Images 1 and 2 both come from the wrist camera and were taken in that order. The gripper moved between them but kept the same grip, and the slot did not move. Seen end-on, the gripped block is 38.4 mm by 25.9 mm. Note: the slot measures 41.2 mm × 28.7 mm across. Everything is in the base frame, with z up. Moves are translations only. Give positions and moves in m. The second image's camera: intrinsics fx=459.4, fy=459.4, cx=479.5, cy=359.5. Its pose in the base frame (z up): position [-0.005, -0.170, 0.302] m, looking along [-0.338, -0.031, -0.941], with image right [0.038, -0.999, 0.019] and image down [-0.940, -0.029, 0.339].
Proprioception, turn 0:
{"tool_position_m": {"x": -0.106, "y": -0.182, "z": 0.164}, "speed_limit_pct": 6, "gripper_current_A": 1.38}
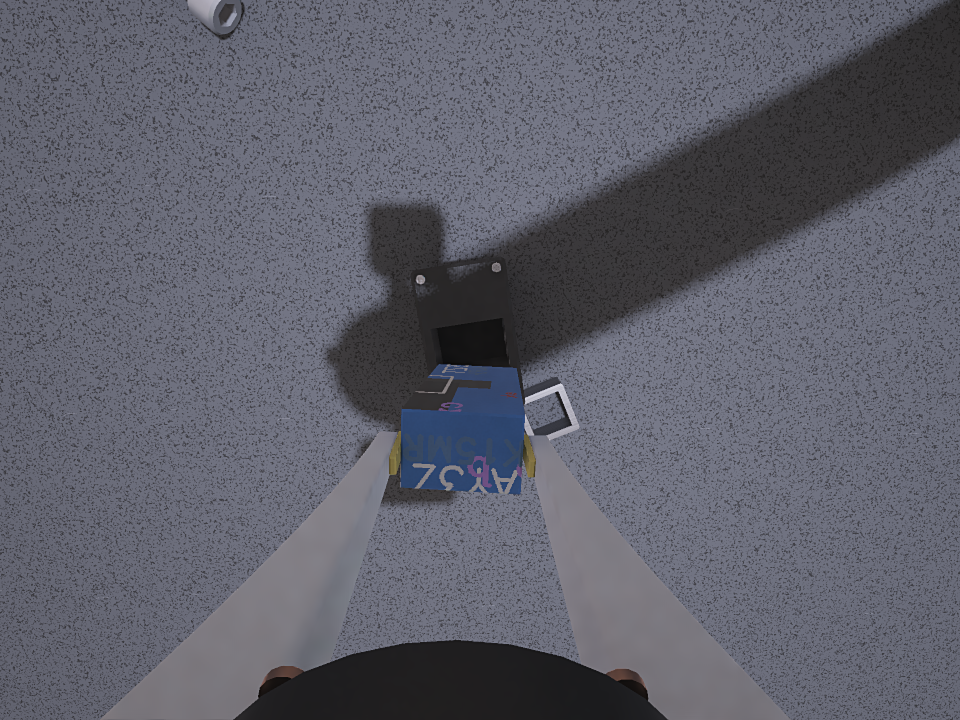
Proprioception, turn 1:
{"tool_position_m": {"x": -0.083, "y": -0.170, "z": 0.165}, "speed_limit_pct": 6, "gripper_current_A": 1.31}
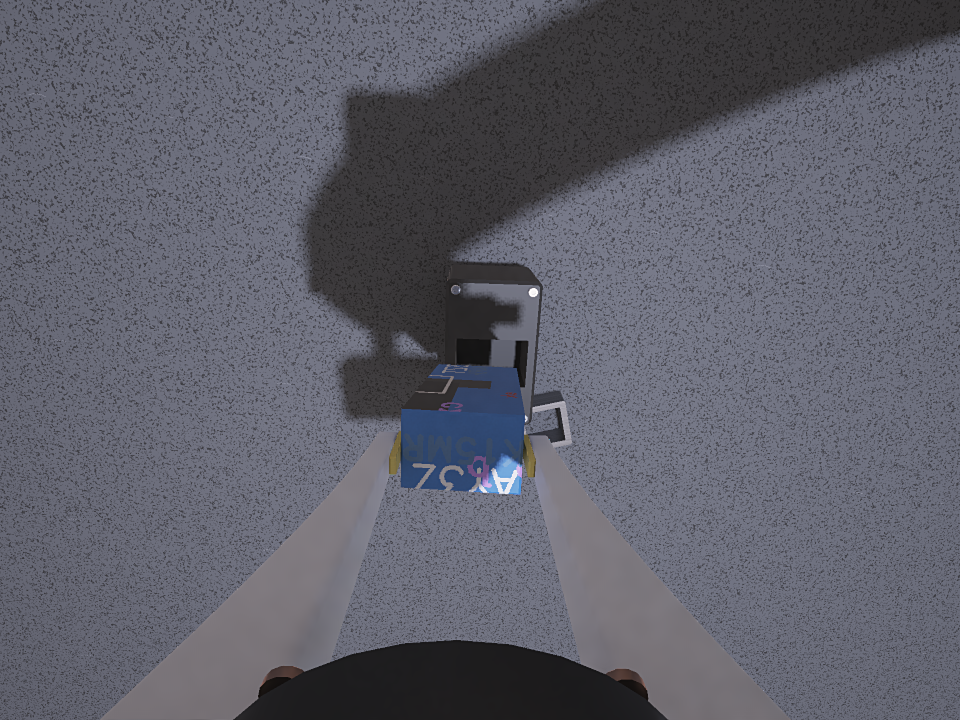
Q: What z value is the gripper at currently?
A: 0.165 m
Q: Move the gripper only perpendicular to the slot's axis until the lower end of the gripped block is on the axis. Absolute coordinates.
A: {"x": -0.081, "y": -0.179, "z": 0.165}
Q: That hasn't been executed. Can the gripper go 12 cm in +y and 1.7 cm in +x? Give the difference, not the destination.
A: {"x": 0.017, "y": 0.120, "z": 0.000}
